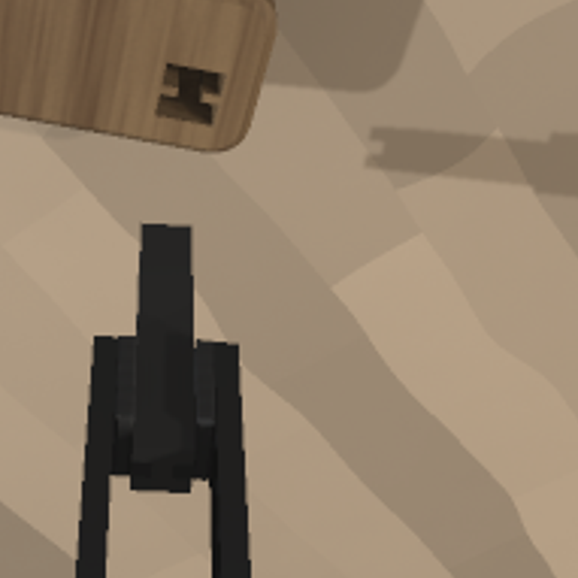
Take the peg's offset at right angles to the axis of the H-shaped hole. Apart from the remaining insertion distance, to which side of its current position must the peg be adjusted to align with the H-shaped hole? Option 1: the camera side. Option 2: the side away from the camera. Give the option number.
1
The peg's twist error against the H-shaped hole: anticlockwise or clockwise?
The twist error is anticlockwise.
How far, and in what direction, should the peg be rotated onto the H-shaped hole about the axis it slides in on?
8.0 degrees clockwise
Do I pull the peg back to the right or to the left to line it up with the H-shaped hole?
right
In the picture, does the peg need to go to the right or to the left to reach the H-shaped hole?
It needs to go to the right.
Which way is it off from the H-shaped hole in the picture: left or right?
Left
